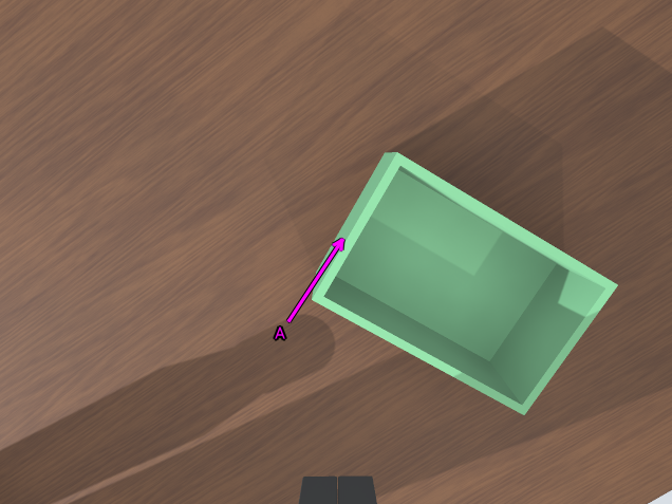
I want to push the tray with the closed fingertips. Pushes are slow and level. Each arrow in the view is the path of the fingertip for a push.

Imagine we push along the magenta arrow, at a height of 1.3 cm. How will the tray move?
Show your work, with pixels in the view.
The push goes from [288, 320] to [342, 240].
In the view, it goes mostly up.
The center of mass is at [448, 275]. Projected to the push's height, it's at [445, 271].
The push's line passes left of the center of mass.
Pushing up, left of the center of mass, turns it clockwise.
Answer: It slides, and turns clockwise by about 25° (seen from above).
